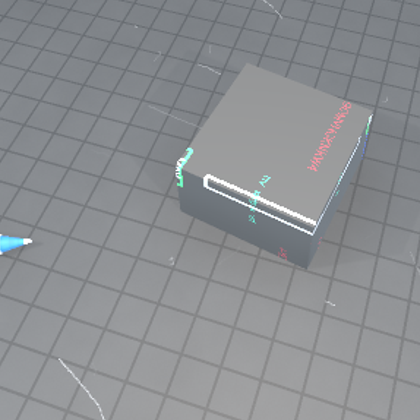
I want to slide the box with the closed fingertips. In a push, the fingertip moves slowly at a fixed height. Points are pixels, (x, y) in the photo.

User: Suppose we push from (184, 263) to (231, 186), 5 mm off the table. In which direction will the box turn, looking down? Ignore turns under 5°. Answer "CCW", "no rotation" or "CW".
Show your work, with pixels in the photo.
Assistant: In the photo, it goes mostly up.
The center of mass is at (275, 161). Projected to the push's height, it's at (274, 179).
The push's line passes left of the center of mass.
Pushing up, left of the center of mass, turns it clockwise.
Answer: CW
